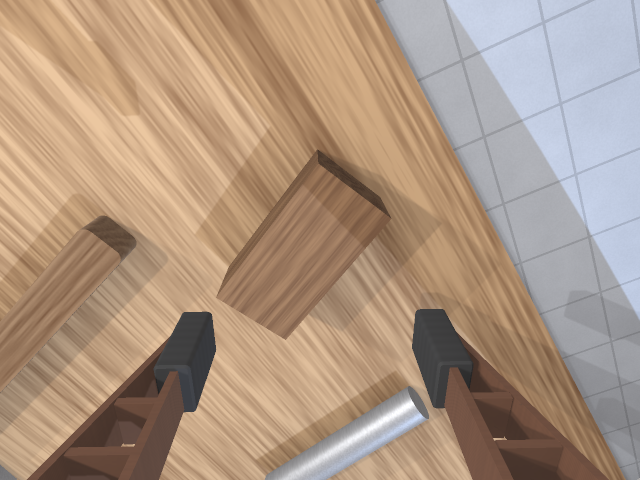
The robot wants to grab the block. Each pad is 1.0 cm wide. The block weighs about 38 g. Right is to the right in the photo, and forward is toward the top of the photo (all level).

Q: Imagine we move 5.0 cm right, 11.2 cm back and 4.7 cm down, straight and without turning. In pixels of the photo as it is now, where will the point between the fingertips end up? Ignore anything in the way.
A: (421, 472)

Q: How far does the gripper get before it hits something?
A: All the way

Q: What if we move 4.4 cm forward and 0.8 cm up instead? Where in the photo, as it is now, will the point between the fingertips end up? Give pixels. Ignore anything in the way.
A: (313, 166)

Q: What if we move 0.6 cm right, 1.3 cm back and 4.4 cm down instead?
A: (330, 290)
